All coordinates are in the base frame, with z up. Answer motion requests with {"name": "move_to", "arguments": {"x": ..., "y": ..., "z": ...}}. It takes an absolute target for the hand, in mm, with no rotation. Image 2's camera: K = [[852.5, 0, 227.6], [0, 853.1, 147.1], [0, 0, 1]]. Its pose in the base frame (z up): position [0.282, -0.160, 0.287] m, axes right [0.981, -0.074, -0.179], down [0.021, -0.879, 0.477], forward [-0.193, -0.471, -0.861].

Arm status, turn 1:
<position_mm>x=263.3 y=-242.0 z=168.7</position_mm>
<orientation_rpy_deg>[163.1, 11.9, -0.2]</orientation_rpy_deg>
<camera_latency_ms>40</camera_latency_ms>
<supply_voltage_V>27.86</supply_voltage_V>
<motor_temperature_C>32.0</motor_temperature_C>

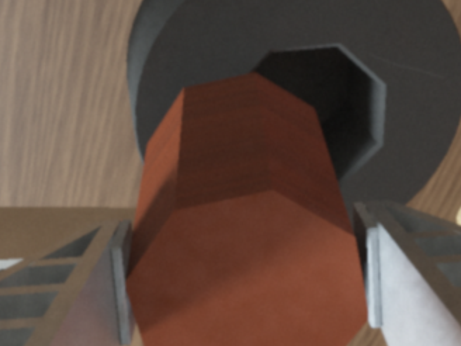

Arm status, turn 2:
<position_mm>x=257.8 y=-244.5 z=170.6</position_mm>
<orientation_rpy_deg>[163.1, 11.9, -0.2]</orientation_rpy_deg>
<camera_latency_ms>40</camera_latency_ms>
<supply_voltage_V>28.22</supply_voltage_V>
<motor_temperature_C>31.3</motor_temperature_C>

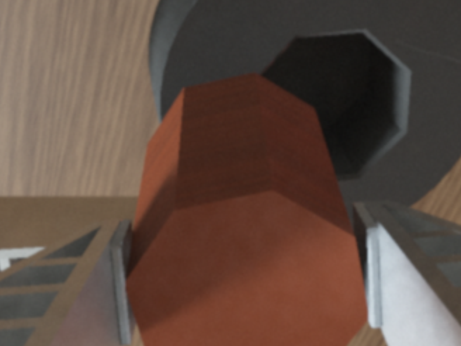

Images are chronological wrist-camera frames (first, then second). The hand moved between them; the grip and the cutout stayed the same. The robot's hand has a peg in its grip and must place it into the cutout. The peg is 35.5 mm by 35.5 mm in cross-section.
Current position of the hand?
x=257.8 y=-244.5 z=170.6
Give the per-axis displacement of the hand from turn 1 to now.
x=-5.5 y=-2.5 z=1.9
